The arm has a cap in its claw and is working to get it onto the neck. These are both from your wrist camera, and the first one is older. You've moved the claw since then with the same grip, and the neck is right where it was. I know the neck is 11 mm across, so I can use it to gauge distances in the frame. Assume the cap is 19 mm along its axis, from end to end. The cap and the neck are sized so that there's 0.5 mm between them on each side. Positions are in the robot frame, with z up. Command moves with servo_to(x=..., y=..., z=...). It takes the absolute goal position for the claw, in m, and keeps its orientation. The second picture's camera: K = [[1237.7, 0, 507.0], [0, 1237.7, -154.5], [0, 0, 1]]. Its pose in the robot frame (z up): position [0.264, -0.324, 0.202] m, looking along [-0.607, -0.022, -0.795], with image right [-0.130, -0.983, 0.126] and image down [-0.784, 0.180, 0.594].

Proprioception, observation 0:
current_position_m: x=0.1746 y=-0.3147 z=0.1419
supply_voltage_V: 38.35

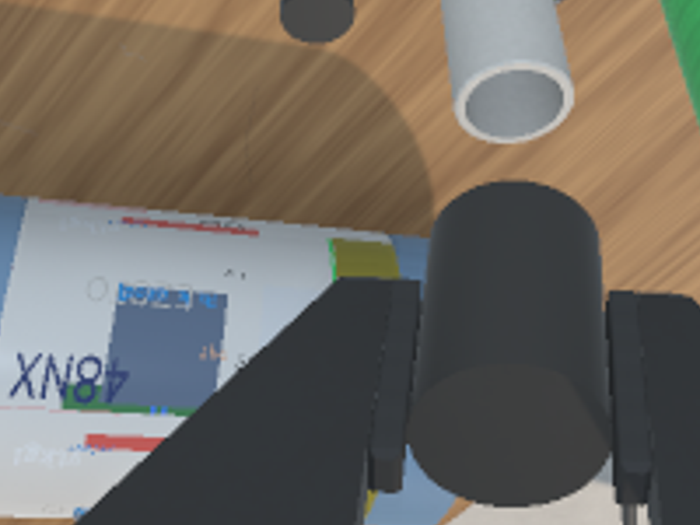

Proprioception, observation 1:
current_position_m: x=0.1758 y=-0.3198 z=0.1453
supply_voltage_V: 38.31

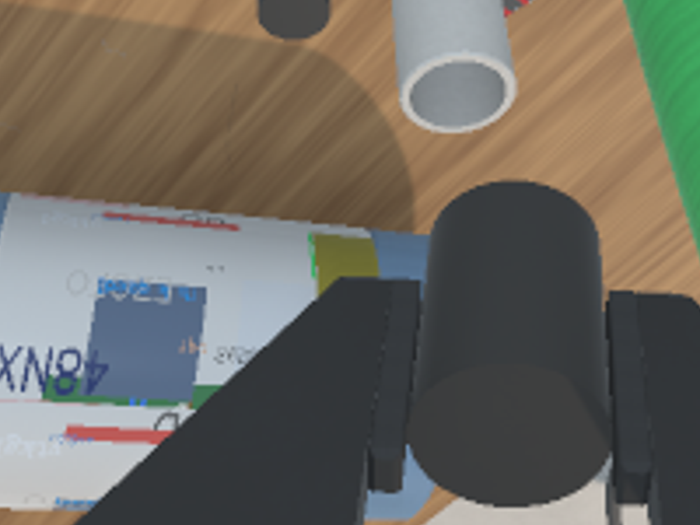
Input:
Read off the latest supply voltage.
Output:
38.31 V
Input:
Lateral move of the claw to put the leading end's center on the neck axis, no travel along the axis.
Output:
servo_to(x=0.1792, y=-0.3169, z=0.1453)
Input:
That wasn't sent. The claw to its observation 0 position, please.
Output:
servo_to(x=0.1746, y=-0.3147, z=0.1419)
